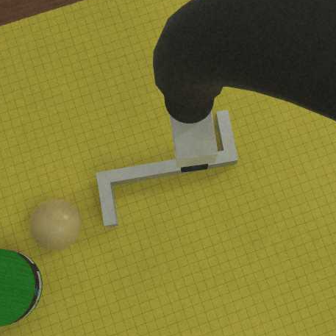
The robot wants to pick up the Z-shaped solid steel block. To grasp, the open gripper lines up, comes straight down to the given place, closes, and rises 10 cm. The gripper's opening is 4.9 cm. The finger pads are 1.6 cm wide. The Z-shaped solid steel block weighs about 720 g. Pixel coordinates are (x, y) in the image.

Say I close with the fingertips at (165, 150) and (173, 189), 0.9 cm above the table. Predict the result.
It's held firmly, and lifts cleanly.
